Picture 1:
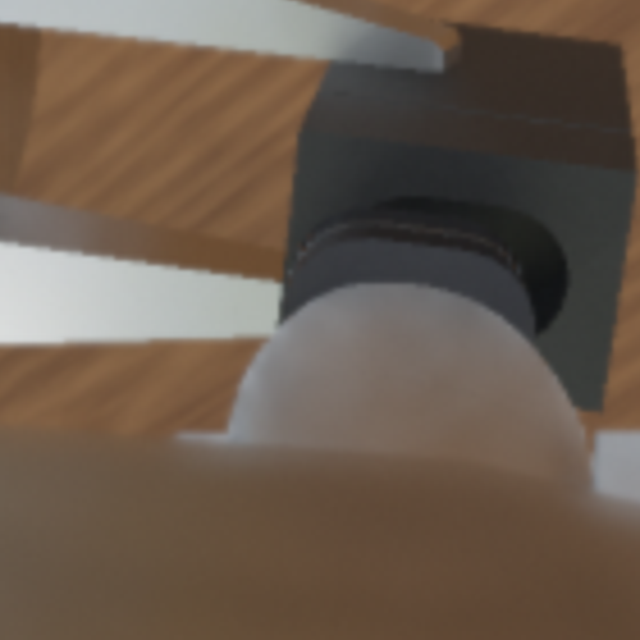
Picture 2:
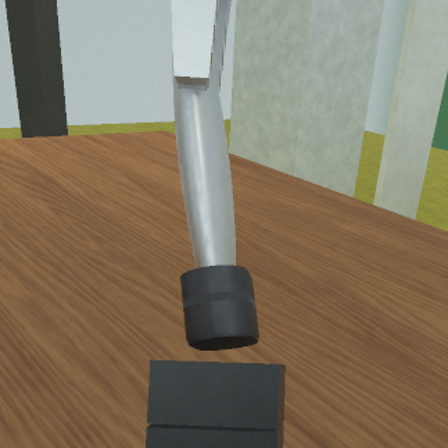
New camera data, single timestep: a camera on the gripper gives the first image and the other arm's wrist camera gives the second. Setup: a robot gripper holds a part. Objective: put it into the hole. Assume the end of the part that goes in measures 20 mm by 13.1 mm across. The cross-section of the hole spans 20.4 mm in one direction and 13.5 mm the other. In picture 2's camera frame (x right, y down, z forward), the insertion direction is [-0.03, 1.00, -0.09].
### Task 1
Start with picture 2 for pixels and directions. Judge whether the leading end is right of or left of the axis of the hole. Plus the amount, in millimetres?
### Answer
left, 0.5 mm
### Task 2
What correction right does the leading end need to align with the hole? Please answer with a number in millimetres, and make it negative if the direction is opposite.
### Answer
0.5
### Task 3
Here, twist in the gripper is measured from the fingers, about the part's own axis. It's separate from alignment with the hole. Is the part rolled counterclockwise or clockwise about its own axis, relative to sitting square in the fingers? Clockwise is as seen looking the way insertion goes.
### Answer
clockwise
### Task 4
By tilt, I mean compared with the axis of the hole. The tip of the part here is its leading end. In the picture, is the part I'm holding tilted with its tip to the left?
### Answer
No
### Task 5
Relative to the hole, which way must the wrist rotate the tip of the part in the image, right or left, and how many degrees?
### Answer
Left, 8 degrees
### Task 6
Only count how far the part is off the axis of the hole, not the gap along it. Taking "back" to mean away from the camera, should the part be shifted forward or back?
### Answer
back
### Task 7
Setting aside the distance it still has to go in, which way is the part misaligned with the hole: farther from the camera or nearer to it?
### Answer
Nearer
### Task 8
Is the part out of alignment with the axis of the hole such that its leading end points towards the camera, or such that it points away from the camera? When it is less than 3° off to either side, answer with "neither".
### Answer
towards
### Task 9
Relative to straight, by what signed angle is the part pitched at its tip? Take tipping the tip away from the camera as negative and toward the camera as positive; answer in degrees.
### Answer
+5°
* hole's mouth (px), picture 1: (453, 273)
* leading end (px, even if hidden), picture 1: (407, 285)
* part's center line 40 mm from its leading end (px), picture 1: (412, 439)
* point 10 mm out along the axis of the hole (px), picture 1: (446, 320)
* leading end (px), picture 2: (224, 343)
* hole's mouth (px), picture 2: (226, 362)
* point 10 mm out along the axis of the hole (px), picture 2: (228, 313)
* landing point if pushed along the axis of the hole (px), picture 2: (224, 362)
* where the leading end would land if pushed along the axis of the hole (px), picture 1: (410, 269)
